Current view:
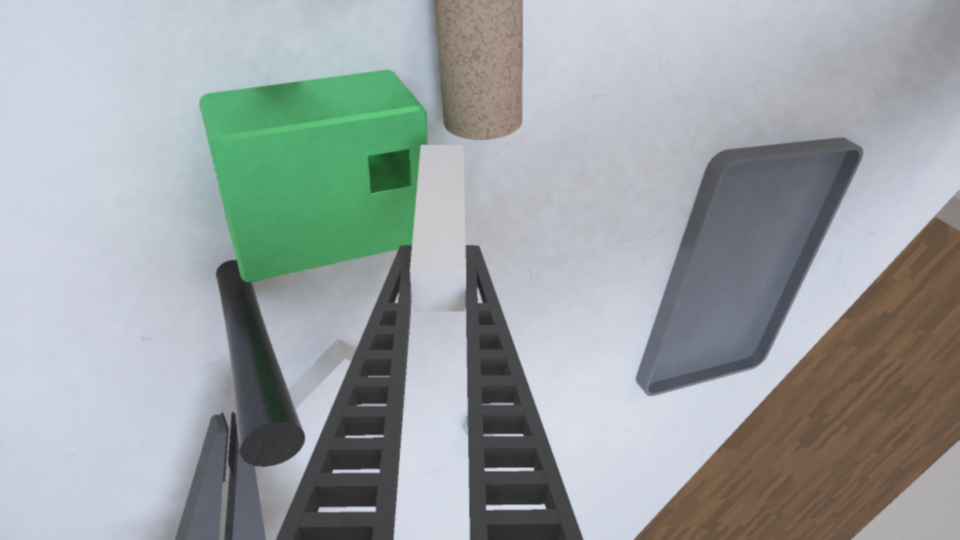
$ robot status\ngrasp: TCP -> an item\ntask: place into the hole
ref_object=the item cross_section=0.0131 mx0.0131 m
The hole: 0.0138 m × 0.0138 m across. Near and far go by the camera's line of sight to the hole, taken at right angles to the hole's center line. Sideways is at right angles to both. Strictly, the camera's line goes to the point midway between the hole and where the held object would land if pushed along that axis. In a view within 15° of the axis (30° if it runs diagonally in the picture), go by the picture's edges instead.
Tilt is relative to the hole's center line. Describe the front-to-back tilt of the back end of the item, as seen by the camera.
Leaning toward the camera
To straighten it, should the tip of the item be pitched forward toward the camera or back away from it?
The tip should be pitched forward toward the camera.
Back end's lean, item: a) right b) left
b
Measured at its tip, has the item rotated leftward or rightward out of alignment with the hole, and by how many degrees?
Rightward, 19°
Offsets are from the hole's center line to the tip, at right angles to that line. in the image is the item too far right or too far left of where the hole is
too far right
